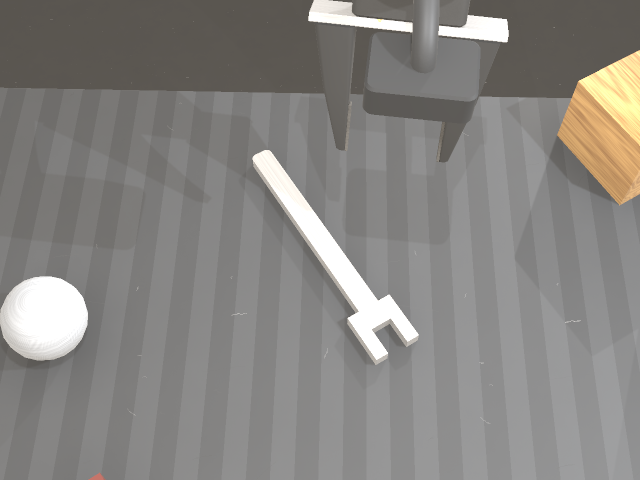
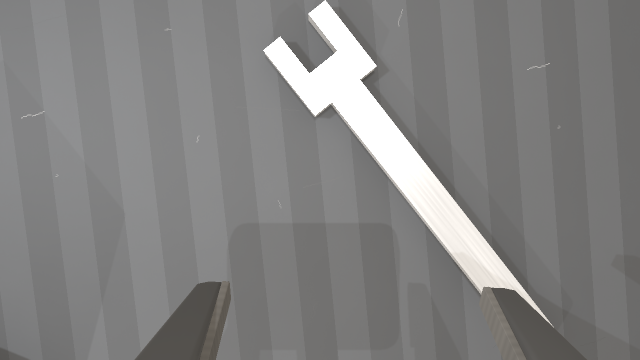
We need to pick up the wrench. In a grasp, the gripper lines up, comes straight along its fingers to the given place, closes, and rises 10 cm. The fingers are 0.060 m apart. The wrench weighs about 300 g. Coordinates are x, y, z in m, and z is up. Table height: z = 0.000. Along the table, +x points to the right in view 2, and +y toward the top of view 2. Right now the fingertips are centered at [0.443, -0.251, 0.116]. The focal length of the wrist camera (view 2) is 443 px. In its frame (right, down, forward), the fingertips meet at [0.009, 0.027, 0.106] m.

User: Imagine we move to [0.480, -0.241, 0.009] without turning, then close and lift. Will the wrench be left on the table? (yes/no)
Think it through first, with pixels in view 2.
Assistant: Open fingertips: [349, 203] and [474, 206]
Their height above the table: 0.009 m
Way in: clear.
The fingers overlap it by 0.003 m from their tips.
They meet a corner or a slope.
That's too steep for friction to hold.
Answer: yes

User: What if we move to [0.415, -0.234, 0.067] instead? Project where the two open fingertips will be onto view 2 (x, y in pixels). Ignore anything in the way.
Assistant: [175, 200] and [349, 204]

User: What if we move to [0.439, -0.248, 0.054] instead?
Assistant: [251, 232] and [409, 236]

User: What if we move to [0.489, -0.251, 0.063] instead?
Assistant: [385, 245] and [550, 249]

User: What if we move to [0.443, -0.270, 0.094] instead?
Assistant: [245, 330] and [451, 335]

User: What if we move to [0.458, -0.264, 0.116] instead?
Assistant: [292, 343] and [540, 348]

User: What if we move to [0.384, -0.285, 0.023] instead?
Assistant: [139, 303] and [272, 306]

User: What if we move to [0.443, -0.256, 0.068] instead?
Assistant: [257, 264] and [428, 268]
